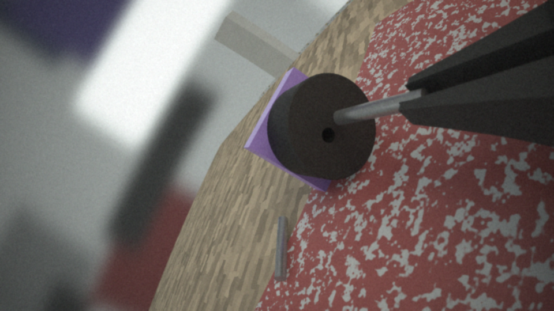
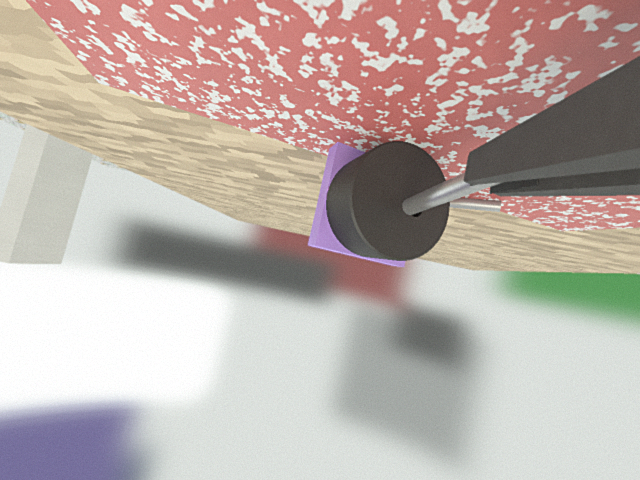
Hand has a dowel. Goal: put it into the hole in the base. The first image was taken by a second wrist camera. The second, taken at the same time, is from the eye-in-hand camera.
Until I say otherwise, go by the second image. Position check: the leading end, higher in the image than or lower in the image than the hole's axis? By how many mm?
1.9 mm higher
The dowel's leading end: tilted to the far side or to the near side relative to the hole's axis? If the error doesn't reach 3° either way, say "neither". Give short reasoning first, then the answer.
Leading end at [409, 206]
30 mm back along its center line: [444, 192]
If it were straight, that would be at [449, 199]
The difference has a component of 3.3 px to the near side
At about 1.62 px/mm, that's 3.3 / 1.62 = 2.0 mm
Its tail end leans asin(2.0 / 30) = 4° that way, so its leading end points to the far side
=> Far side
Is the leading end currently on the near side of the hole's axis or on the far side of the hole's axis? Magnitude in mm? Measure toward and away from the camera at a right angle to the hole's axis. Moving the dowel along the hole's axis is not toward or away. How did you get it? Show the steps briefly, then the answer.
The second image: leading end at [409, 206], hole at [415, 208]
The first image: leading end at [339, 117], hole at [328, 135]
Let g be the gap along the axis, d the offset away from the second image's camera, and s the offset downward in the second image
s ≈ -1.9 mm
In the second image it looks -3.2 mm out along the axis: 0.64 g + 0.77 d + 0.01 s = -3.2
In the first image it looks -10.2 mm across the axis (down is positive): 0.97 d - 0.24 s = -10.2
Solving: g = 8.2 mm, d = -11.0 mm
=> 11.0 mm to the near side
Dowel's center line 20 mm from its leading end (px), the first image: [361, 112]
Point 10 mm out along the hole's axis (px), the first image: [336, 134]
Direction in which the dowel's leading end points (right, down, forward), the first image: [-0.47, 0.05, 0.88]
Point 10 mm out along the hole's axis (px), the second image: [427, 207]
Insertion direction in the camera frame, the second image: [-0.35, 0.00, 0.94]
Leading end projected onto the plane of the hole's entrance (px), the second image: [400, 208]
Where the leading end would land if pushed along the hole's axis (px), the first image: [332, 119]
